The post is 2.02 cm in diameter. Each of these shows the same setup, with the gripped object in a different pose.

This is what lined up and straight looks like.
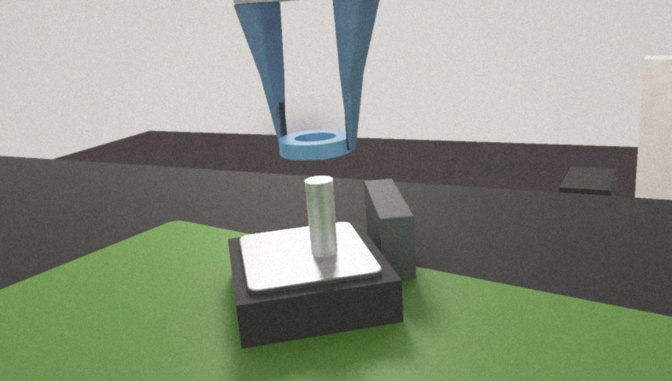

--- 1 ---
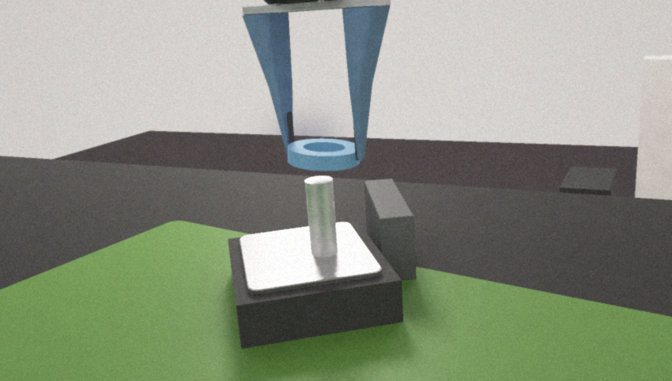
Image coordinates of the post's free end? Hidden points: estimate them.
(318, 179)

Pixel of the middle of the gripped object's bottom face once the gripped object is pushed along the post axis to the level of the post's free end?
(325, 179)

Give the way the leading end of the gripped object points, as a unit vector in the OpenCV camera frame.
[-0.02, 0.95, 0.30]
